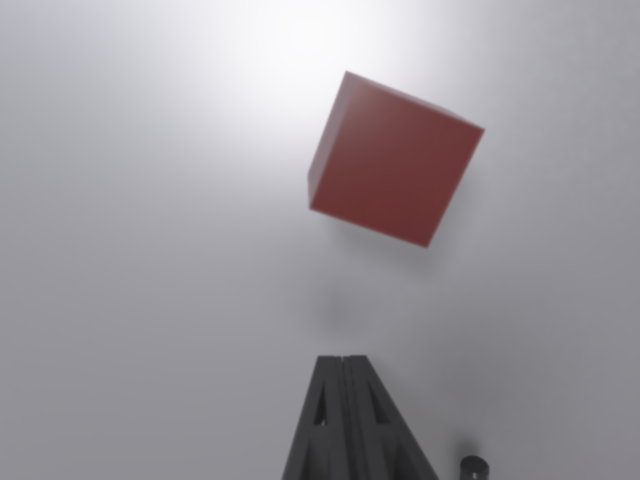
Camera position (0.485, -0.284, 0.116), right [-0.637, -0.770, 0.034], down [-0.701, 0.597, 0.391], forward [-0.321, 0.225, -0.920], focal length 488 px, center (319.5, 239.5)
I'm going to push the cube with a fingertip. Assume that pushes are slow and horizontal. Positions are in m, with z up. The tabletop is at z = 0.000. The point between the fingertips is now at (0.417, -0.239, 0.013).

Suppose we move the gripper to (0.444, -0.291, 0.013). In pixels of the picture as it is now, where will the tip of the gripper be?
(448, 169)

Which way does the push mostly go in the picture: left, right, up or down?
up

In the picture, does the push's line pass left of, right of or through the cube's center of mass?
Right of it

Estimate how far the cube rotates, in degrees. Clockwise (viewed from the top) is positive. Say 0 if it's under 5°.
-47

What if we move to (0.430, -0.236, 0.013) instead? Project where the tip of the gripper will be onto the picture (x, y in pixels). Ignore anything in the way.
(297, 346)

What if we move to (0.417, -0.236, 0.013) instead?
(332, 378)

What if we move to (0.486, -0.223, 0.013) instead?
(87, 218)

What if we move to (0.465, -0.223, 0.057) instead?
(78, 421)

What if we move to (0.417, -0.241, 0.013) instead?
(345, 370)
